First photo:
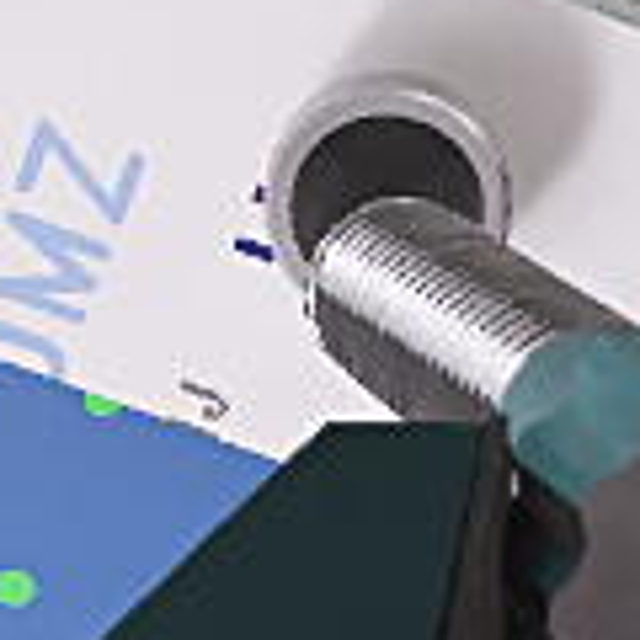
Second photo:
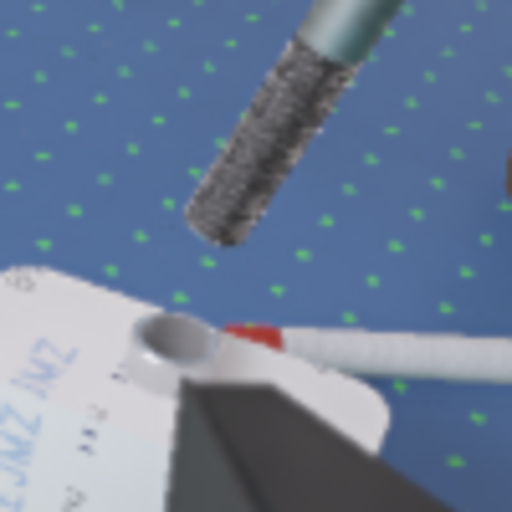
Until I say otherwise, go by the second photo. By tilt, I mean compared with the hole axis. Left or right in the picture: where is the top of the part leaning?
Right
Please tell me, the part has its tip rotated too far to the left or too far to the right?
Too far to the left.
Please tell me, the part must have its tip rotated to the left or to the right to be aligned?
To the right.
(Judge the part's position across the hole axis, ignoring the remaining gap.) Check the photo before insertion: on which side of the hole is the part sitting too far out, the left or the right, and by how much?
The right, 0.9 mm
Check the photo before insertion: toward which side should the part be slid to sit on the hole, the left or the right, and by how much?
The left, 0.9 mm
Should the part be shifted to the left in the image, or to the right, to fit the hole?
It should be shifted to the left.
